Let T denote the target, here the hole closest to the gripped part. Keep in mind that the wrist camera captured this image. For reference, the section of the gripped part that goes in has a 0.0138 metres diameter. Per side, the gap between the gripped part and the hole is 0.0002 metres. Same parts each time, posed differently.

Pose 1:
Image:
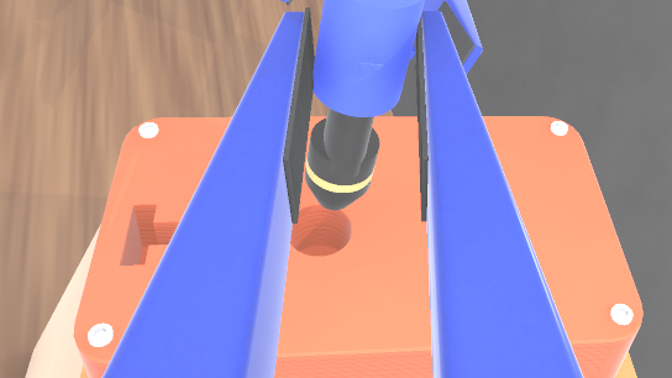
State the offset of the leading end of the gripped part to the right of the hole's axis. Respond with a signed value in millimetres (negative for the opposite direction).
+3

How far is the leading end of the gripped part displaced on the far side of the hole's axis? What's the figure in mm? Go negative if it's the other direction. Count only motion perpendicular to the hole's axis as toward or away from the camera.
+3
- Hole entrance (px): [319, 229]

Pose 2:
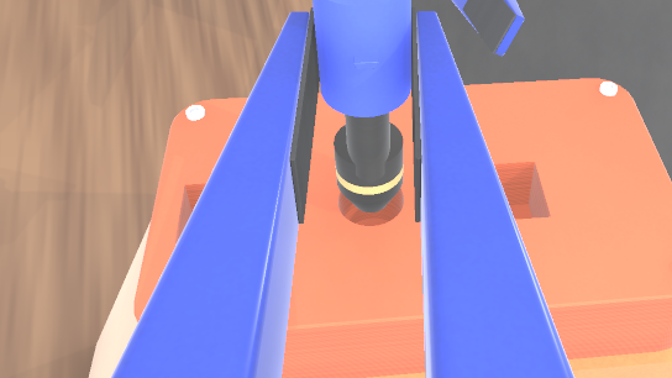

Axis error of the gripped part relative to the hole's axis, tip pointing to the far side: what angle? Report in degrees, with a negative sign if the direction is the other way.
0

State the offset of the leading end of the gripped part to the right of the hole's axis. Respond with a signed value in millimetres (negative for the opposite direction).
0

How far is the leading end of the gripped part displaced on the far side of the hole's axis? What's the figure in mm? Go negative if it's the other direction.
0
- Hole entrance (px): [371, 200]

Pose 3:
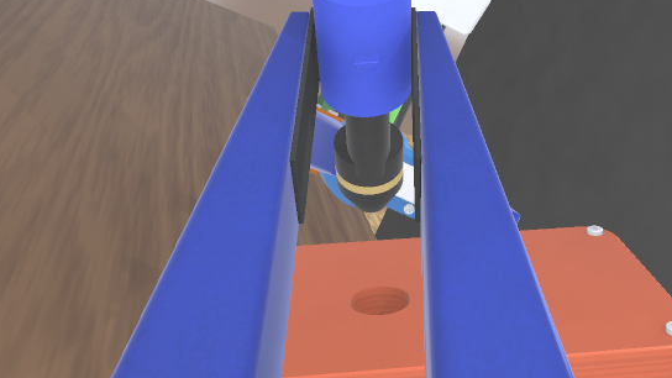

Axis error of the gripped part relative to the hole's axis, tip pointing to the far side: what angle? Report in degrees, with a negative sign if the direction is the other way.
+29

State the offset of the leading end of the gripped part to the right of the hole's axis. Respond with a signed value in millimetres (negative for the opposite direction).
-1

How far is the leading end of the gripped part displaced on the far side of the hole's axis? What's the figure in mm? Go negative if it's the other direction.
-9
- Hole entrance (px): [380, 300]

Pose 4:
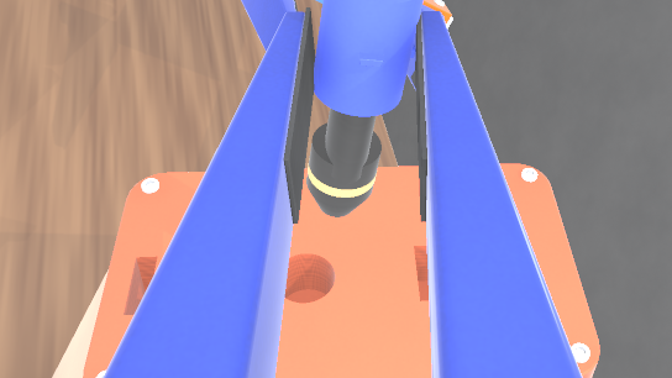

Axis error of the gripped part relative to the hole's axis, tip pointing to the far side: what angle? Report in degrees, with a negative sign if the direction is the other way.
-1

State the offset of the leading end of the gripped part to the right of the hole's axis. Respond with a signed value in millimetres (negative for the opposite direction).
+7

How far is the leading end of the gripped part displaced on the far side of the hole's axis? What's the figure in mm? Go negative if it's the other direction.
-4
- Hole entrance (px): [305, 277]
